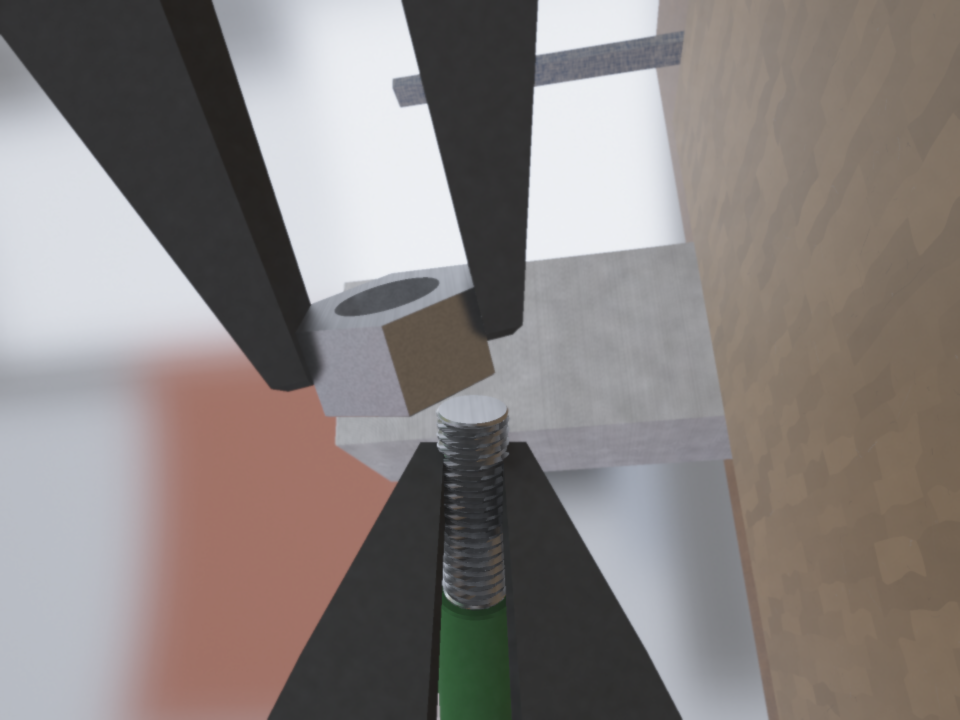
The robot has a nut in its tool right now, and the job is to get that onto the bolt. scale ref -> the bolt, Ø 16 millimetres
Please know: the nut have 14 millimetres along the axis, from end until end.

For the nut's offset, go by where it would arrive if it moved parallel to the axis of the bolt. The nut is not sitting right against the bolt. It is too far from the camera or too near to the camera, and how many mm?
Too near to the camera, by 33 mm.

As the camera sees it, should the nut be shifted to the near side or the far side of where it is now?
the far side

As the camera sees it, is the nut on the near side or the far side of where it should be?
the near side

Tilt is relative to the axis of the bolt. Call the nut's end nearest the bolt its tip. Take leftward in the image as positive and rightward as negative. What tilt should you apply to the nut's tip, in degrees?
13°

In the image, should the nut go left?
No
